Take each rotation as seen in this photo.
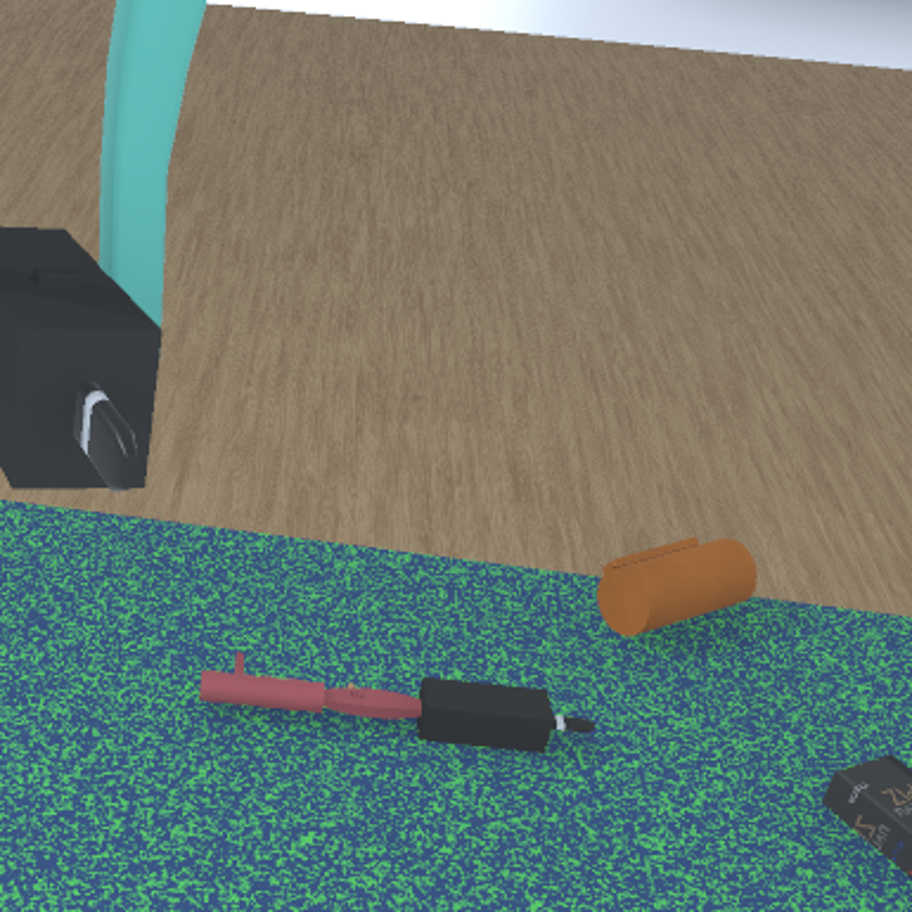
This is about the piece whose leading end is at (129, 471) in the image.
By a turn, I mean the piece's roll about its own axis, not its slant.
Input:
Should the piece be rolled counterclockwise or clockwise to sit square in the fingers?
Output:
counterclockwise
